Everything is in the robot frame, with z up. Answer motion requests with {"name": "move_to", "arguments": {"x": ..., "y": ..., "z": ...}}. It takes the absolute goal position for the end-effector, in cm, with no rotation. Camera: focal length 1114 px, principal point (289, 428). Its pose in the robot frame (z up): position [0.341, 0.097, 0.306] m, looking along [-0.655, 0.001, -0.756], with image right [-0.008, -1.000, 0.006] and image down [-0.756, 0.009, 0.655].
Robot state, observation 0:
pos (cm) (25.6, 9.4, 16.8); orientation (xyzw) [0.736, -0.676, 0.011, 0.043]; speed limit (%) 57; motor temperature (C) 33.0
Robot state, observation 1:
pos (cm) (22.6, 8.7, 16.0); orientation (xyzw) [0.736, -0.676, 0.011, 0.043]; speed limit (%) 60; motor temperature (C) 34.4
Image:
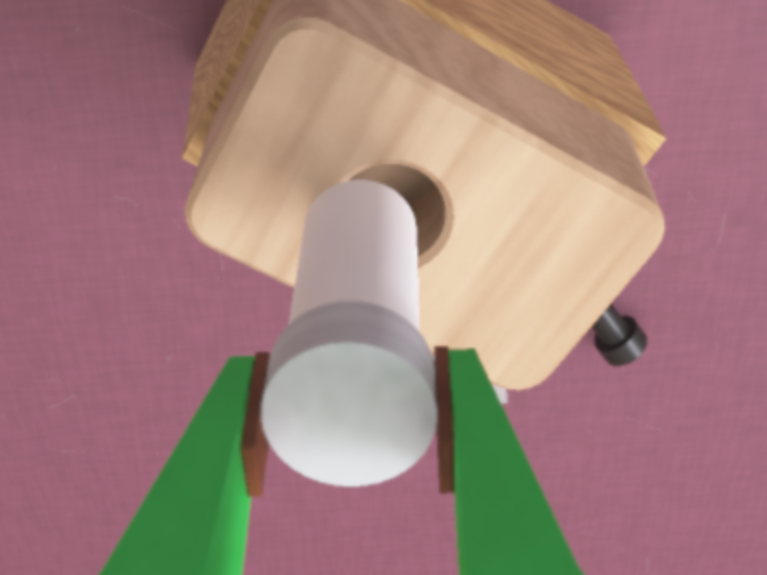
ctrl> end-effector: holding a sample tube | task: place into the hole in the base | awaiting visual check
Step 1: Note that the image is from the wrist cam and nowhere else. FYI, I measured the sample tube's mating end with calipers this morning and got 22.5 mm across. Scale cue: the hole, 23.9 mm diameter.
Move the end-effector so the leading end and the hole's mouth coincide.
{"name": "move_to", "arguments": {"x": 22.1, "y": 8.0, "z": 14.7}}
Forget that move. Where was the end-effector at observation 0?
(25.6, 9.4, 16.8)
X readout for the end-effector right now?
22.6 cm
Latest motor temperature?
34.4 C
